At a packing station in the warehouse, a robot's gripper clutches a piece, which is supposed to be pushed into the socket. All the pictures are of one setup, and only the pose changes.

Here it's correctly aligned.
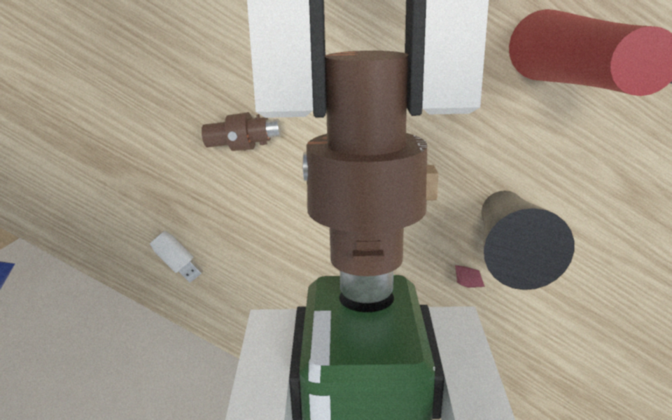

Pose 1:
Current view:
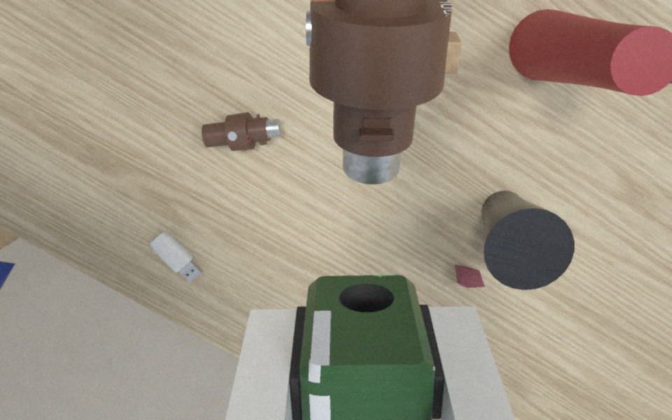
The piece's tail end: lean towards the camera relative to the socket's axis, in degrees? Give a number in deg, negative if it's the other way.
14
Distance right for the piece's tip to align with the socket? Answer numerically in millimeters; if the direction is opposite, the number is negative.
-1
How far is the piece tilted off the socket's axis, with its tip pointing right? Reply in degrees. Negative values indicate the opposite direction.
-3
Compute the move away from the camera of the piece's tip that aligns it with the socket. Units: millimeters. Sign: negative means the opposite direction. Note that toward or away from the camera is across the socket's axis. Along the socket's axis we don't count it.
-2
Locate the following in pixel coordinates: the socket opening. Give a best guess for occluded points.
(366, 297)

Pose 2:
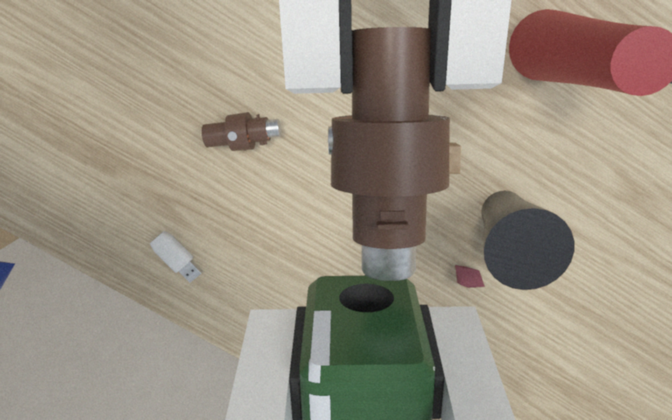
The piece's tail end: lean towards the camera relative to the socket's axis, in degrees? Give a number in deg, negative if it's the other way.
-9
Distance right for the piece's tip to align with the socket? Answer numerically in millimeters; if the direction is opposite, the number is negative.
-5
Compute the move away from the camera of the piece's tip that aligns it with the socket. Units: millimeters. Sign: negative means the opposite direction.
0
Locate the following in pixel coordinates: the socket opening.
(366, 297)

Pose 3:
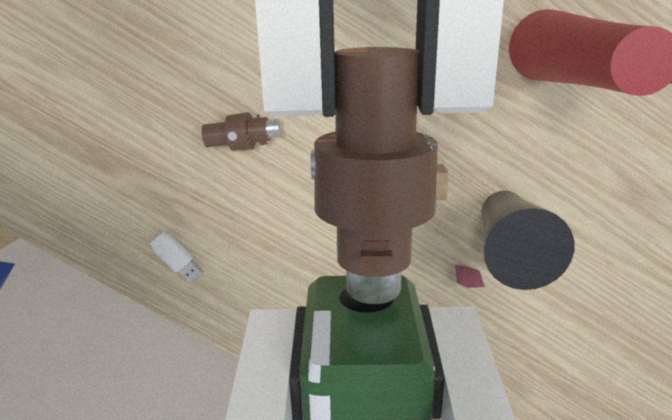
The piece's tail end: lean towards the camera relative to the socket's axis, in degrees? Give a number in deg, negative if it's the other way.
0
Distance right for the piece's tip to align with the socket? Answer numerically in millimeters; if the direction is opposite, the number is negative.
-1
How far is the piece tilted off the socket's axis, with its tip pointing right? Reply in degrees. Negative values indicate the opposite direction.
0
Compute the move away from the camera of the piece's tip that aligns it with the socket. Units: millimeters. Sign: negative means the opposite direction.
2
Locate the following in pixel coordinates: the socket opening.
(366, 297)

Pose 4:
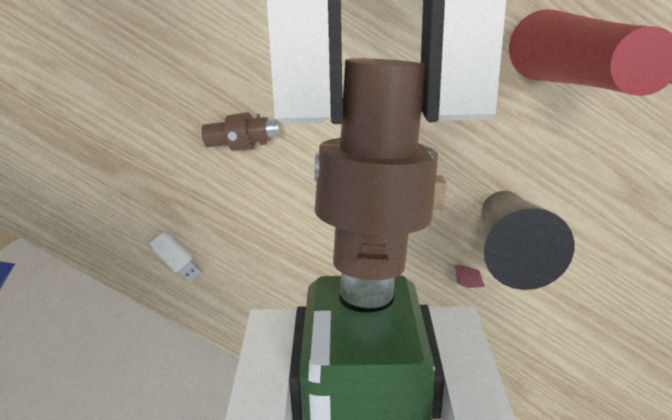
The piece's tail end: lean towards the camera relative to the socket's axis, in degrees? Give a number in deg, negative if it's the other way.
-3
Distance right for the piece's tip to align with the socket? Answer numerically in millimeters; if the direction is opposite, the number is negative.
0
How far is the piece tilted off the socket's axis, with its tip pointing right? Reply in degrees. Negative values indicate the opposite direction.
-4
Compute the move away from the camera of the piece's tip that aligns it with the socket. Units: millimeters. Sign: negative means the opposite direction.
0
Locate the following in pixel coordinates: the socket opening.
(366, 297)

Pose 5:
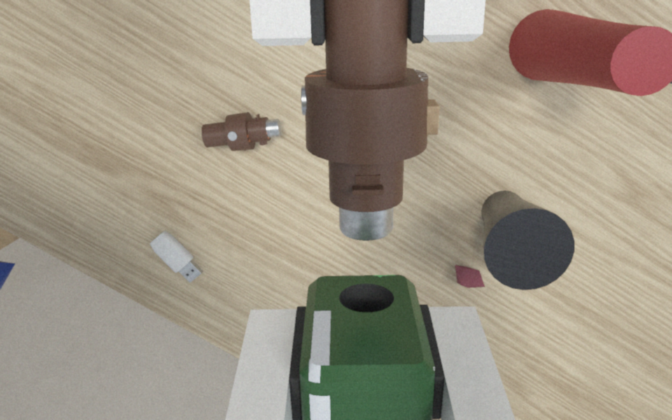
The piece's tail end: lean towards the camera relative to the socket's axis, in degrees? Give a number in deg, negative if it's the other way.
2
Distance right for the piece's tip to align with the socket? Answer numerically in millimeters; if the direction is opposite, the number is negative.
0
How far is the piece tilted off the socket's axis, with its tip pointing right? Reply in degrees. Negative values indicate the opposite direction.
0
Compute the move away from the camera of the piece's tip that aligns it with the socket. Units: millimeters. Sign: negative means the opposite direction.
-4
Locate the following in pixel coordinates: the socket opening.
(366, 297)

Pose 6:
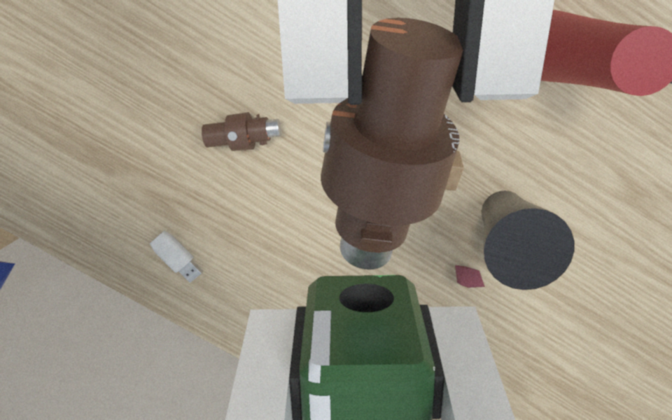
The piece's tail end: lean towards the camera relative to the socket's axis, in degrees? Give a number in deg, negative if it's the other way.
18
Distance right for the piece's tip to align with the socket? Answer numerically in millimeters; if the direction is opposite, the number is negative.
0
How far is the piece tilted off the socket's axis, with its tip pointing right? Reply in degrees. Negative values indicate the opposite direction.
-10
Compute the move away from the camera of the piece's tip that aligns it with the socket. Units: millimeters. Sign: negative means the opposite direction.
-4
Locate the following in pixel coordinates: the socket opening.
(366, 297)
